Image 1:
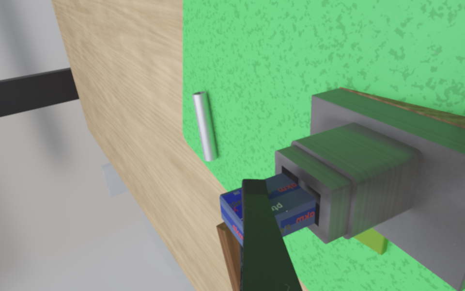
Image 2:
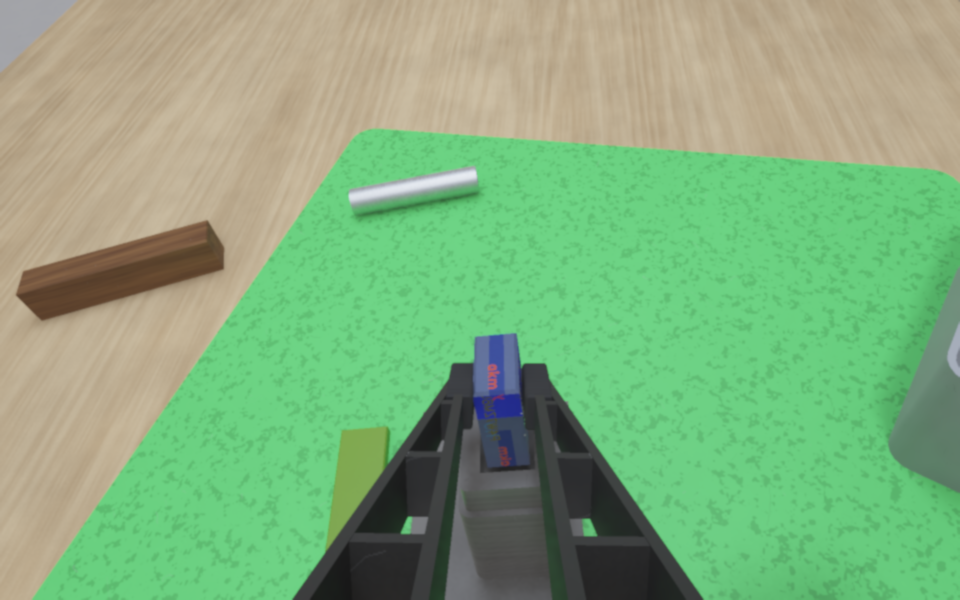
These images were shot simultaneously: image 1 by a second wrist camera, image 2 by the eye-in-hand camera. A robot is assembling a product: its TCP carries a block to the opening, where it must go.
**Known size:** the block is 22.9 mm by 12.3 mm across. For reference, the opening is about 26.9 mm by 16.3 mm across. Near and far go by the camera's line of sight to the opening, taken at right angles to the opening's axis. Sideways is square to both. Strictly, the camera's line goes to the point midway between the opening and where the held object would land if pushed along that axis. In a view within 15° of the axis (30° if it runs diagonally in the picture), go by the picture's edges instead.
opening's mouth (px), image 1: [299, 194]
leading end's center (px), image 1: [299, 196]
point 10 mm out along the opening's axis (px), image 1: [280, 201]
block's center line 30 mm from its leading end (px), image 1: [237, 220]
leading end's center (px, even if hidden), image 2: [508, 436]
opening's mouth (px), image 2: [506, 434]
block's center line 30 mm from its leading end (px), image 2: [496, 368]
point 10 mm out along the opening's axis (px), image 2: [503, 413]
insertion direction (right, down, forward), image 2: [0.13, 0.76, 0.63]
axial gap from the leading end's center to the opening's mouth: 1.3 mm
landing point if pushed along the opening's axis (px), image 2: [508, 438]
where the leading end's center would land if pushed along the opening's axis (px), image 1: [301, 195]
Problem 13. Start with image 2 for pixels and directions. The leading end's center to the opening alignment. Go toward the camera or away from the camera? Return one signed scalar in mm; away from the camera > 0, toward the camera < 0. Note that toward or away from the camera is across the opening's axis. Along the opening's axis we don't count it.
+1.8
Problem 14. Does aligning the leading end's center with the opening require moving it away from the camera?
yes
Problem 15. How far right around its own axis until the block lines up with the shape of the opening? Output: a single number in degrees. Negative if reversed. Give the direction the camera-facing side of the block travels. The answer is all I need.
0
